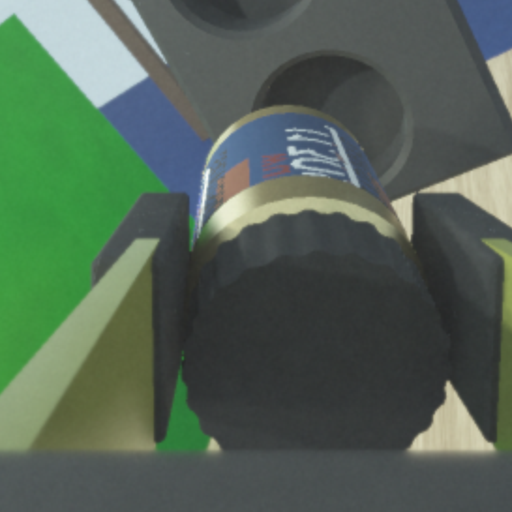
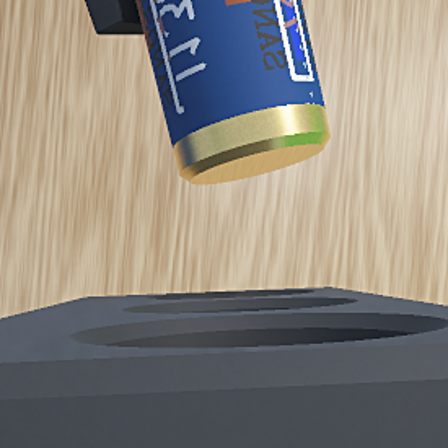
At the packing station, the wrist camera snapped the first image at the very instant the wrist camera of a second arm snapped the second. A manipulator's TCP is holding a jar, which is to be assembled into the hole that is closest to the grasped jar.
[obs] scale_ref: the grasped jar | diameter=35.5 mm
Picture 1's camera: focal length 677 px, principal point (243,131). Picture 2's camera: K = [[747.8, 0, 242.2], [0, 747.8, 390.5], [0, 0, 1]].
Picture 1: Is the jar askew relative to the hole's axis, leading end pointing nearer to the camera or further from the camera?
Further
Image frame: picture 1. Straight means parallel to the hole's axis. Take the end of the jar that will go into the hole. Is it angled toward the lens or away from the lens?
Away from the lens
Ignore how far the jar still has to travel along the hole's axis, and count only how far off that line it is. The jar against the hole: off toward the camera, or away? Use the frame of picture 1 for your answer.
away
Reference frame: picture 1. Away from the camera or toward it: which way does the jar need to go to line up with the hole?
toward
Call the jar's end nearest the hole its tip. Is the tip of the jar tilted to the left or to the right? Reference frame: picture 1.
The tip is tilted to the left.
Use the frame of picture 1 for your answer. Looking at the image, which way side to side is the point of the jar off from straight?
Left
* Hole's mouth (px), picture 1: (330,129)
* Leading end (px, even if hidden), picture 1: (285,182)
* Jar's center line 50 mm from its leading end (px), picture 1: (306,309)
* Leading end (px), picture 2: (256,165)
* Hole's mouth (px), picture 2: (230,294)
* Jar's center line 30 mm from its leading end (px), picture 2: (225,31)
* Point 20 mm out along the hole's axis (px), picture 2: (226,207)
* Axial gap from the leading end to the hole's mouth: 29.0 mm
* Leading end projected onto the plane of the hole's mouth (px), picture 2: (261,293)
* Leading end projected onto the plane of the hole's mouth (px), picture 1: (301,135)
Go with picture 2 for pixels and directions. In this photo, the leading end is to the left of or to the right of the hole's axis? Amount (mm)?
Right, 7.4 mm
